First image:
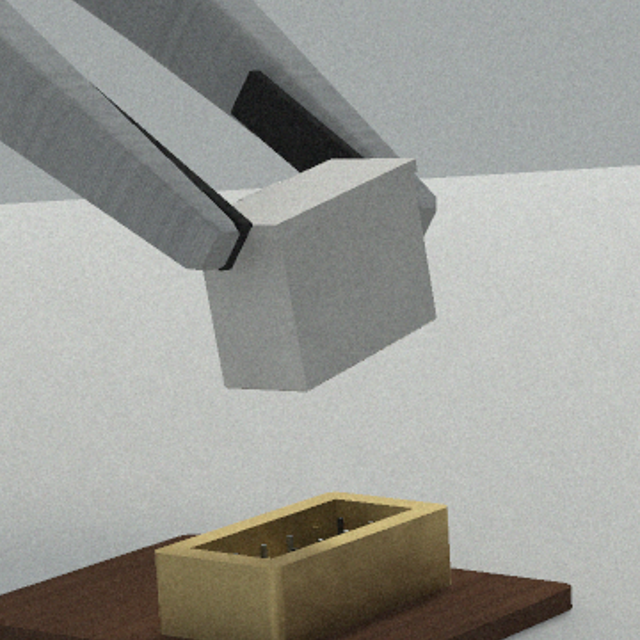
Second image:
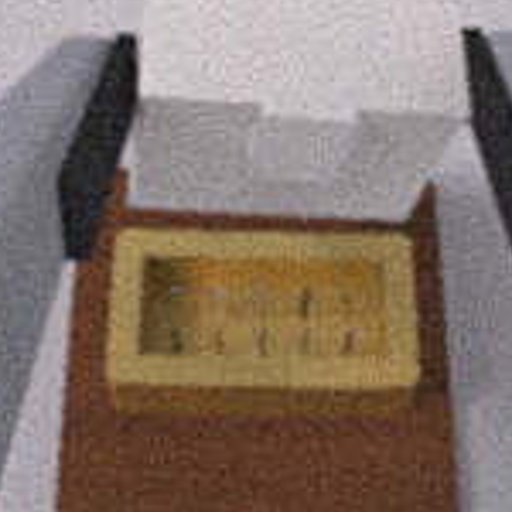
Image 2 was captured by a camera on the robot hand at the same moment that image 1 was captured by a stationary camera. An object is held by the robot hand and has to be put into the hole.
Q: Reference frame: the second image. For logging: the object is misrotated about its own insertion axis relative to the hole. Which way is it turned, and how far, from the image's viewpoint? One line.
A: counterclockwise 3 degrees

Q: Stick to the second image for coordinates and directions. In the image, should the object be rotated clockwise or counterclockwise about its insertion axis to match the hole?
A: clockwise

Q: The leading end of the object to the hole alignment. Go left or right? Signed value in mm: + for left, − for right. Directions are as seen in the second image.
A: -0.6

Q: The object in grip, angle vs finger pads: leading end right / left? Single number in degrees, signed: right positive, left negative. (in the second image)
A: -12

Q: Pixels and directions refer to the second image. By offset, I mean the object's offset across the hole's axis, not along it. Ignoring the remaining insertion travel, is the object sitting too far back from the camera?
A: Yes.

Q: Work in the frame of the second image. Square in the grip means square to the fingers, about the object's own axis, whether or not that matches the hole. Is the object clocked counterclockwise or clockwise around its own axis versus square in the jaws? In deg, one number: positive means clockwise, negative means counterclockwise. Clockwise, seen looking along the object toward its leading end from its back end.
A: -2

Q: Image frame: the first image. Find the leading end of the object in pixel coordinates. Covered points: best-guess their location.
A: (333, 353)

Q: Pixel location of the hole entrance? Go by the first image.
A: (304, 527)

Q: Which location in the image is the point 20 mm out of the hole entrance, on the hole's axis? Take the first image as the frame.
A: (296, 394)

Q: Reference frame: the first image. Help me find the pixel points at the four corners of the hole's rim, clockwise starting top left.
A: (189, 548), (335, 498), (414, 508), (270, 559)

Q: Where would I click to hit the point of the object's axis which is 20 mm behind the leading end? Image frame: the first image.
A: (310, 220)

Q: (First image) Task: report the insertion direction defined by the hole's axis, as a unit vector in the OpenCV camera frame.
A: [0.04, 0.98, 0.20]

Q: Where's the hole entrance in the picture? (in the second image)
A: (263, 307)

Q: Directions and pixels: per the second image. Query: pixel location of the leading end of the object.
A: (266, 162)

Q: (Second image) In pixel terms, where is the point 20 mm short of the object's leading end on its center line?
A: (299, 69)

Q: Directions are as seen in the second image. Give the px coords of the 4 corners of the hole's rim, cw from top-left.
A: (143, 255), (383, 259), (388, 358), (137, 354)

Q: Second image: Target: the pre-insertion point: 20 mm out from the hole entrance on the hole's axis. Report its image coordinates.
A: (267, 240)

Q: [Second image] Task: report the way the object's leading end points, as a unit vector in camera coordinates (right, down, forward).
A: [-0.20, 0.61, 0.77]

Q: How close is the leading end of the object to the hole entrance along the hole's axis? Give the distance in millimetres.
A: 26.6 mm

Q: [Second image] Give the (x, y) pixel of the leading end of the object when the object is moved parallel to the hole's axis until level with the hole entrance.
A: (261, 260)

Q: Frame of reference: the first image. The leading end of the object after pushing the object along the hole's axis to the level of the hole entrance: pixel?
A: (343, 532)

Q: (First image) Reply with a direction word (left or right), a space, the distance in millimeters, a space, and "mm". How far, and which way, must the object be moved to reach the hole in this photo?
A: left 5.7 mm

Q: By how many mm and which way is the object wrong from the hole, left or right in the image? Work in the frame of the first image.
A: 5.7 mm right

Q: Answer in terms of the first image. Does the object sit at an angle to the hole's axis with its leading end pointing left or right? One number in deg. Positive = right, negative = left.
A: 6
